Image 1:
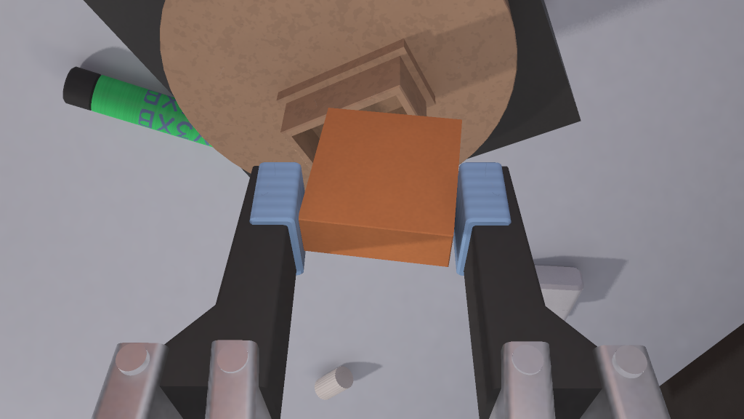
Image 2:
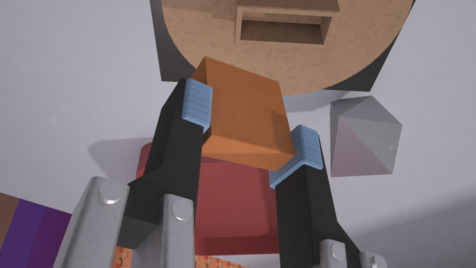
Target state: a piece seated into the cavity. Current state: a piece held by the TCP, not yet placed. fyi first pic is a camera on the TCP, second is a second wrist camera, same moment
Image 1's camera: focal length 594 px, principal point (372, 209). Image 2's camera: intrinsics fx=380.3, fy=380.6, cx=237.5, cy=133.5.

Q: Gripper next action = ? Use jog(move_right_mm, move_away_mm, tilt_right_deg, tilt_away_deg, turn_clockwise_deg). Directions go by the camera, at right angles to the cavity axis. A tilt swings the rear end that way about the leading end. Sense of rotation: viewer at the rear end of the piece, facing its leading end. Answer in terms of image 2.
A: jog(17.8, -7.0, -7, -1, -27)
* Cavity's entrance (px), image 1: (353, 133)
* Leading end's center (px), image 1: (394, 130)
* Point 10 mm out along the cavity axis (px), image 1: (351, 159)
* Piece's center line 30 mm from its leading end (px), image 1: (375, 238)
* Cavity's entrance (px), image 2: (284, 28)
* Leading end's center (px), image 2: (235, 79)
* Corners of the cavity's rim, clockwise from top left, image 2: (242, 11), (332, 16), (323, 44), (240, 39)
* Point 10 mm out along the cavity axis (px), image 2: (286, 47)
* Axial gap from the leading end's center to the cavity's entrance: 17 mm
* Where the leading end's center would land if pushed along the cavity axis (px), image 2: (236, 46)
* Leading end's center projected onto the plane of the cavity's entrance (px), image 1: (394, 84)
